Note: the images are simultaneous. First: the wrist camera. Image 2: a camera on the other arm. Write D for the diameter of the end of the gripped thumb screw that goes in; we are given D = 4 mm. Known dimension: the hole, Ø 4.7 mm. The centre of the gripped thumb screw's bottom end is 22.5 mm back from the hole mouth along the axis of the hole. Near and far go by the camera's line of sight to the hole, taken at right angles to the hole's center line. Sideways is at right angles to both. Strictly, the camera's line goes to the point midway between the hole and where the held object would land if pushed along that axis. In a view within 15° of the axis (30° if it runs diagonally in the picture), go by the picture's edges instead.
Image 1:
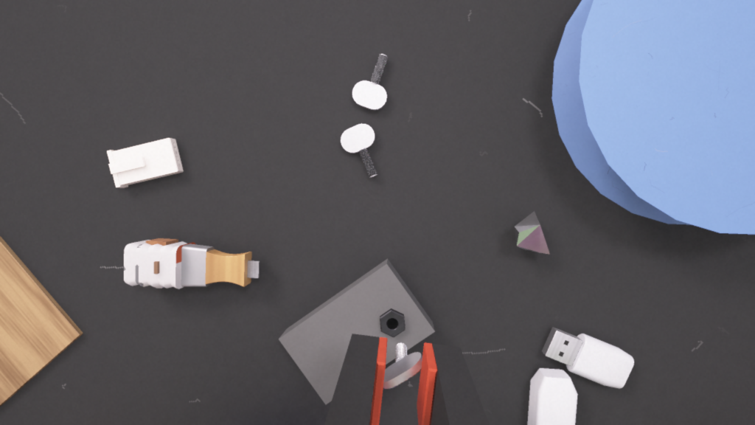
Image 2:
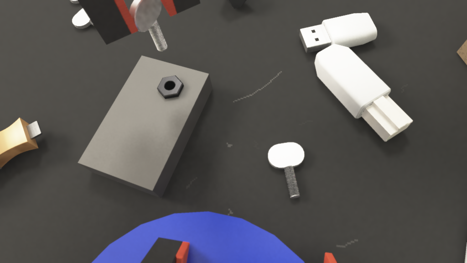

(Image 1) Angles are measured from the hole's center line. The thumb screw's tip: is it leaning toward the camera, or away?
away
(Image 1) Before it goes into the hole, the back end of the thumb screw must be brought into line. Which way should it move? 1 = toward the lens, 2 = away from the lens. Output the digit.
2
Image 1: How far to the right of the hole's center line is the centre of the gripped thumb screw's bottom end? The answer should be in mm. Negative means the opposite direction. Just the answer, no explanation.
3.4
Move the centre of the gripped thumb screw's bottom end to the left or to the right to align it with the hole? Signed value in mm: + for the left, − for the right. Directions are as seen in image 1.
3.4
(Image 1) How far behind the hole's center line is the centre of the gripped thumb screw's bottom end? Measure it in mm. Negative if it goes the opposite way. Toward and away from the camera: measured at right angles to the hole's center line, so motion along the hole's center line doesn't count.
0.2
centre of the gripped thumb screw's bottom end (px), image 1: (401, 348)
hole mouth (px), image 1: (392, 324)
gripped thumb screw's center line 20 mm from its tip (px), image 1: (402, 373)
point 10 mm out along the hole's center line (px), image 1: (392, 333)
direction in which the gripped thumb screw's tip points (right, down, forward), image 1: [0.05, -0.01, 1.00]
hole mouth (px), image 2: (169, 85)
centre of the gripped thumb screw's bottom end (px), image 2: (162, 47)
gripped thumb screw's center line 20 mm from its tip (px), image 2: (143, 4)
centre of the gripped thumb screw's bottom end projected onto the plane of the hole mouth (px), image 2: (176, 81)
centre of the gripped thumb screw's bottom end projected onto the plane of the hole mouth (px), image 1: (400, 324)
